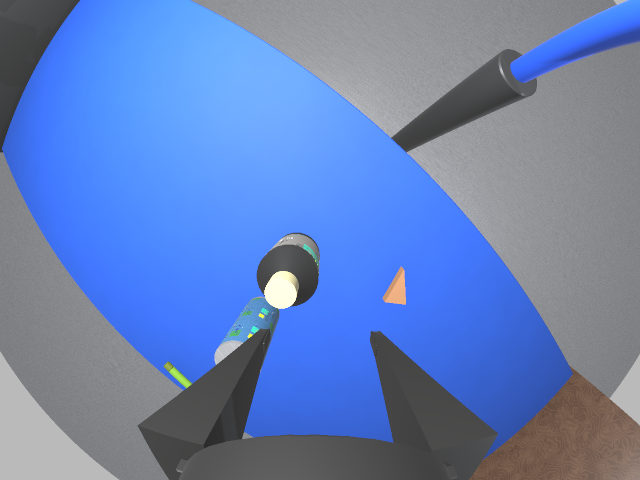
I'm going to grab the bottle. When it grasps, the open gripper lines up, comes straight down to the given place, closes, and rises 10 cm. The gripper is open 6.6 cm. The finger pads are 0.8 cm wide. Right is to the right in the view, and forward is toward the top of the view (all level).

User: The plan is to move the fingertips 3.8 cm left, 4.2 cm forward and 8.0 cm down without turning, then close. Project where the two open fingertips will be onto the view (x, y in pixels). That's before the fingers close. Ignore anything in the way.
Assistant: [243, 247] and [315, 249]

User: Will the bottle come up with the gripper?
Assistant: No

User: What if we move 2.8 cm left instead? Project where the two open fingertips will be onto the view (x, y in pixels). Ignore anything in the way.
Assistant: [230, 331] and [327, 336]

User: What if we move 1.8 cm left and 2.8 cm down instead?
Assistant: [253, 314] and [340, 318]

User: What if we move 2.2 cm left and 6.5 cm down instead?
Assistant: [259, 297] and [333, 299]

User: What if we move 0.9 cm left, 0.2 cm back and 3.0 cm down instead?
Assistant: [266, 316] and [352, 319]

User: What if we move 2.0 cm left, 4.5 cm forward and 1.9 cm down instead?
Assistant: [244, 260] and [340, 263]

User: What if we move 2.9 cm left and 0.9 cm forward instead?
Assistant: [227, 319] and [326, 324]

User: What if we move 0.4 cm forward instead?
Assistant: [270, 329] and [370, 331]

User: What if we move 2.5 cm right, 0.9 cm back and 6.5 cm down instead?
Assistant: [311, 307] and [385, 307]
